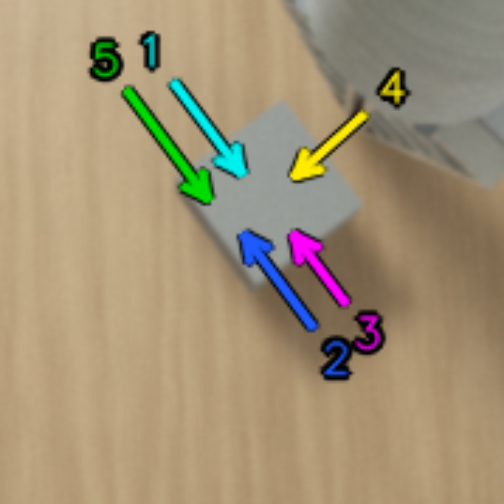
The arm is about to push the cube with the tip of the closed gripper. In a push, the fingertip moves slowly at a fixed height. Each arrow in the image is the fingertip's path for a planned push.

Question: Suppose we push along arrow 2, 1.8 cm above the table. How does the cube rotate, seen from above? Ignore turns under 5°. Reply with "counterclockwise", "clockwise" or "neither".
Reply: clockwise
